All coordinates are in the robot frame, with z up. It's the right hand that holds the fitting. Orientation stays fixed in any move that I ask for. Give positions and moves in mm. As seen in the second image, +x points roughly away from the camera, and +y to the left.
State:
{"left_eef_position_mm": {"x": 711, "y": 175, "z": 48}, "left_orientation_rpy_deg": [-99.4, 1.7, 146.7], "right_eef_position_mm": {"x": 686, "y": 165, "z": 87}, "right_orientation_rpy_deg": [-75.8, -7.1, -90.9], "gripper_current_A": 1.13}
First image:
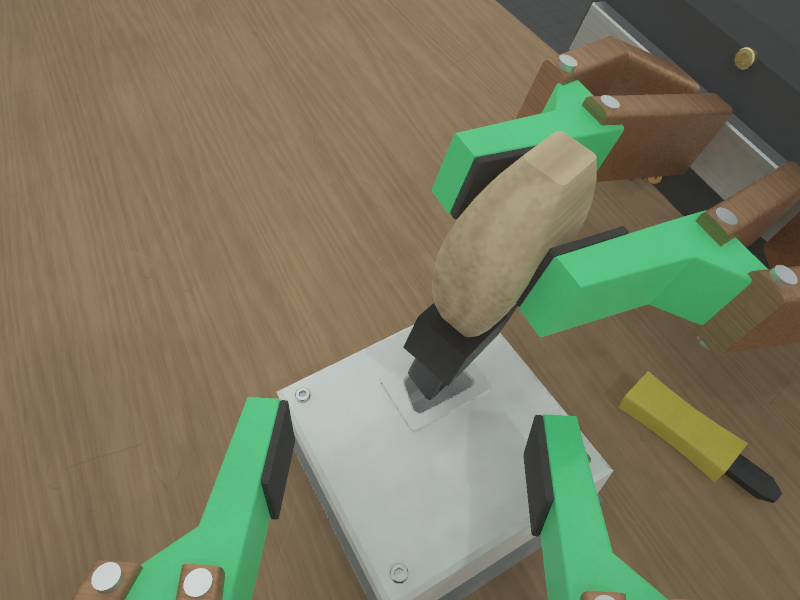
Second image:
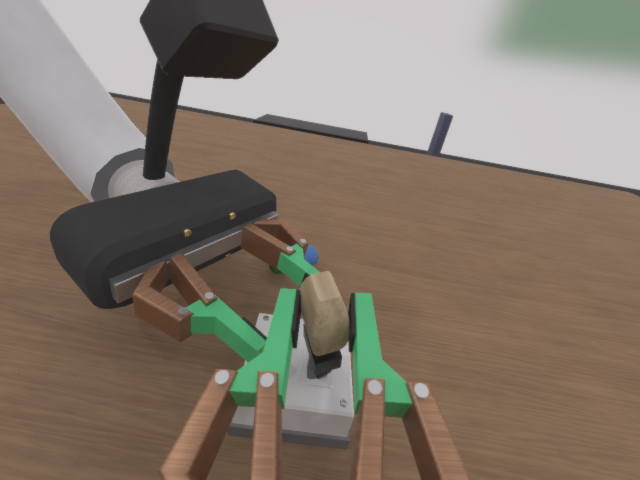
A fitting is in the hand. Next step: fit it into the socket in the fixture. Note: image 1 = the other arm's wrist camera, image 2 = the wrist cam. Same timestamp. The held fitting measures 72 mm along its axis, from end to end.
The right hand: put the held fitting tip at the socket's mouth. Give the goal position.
{"x": 686, "y": 167, "z": 84}
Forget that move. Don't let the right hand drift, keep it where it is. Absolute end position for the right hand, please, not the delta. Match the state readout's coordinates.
{"x": 686, "y": 165, "z": 87}
